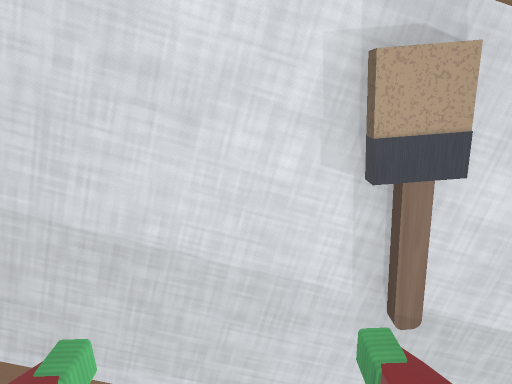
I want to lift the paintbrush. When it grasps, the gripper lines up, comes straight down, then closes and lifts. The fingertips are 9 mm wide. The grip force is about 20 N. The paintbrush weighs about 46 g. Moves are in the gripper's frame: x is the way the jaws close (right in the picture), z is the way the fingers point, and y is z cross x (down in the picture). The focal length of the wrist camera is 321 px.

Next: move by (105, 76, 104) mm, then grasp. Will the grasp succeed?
Yes

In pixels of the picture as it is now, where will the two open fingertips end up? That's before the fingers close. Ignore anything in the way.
(346, 318) and (458, 314)

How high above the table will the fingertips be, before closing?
6 mm

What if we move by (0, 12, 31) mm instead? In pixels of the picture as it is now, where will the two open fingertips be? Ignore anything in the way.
(137, 317) and (330, 310)
